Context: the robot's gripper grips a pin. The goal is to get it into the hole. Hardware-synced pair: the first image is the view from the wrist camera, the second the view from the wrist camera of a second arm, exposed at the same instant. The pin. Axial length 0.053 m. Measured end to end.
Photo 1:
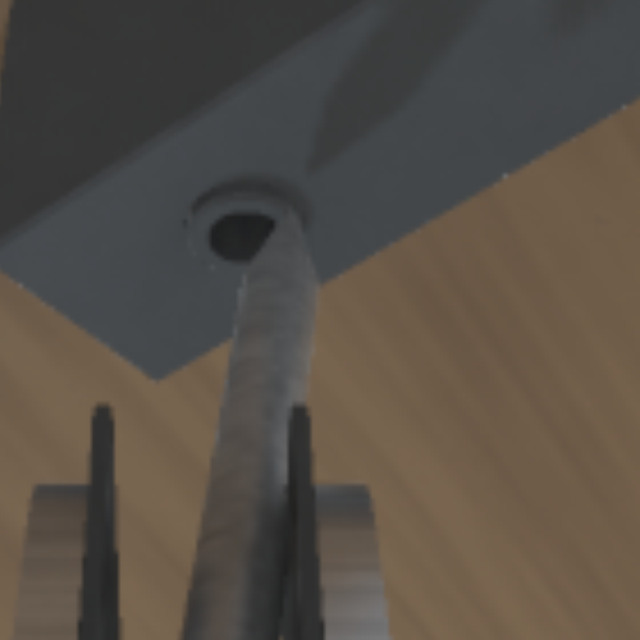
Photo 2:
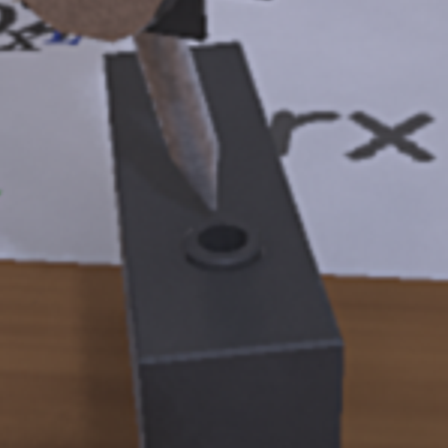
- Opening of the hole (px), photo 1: (245, 237)
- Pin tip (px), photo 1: (291, 213)
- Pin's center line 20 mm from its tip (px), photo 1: (262, 416)
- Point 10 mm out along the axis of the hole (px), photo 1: (248, 351)
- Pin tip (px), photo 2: (212, 209)
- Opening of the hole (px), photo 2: (222, 238)
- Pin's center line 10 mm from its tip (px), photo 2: (188, 133)
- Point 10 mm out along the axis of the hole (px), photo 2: (220, 158)
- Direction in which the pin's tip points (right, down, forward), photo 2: [0.29, 0.78, 0.55]
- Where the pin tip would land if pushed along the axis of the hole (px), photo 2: (212, 215)
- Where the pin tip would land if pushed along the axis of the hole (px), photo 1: (290, 204)
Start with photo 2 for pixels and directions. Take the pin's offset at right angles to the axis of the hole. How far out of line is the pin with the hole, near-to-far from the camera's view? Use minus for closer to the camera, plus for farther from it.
+4.7 mm
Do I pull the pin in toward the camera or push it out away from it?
Pull it in toward the camera, 4.7 mm.
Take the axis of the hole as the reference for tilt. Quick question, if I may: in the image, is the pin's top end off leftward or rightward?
It is off 13° leftward.
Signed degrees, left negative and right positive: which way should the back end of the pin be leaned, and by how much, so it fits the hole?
+13°
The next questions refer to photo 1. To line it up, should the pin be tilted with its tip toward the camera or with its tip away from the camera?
Tilt it 11° with its tip toward the camera.
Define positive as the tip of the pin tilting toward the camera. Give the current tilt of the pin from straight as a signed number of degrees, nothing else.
-11
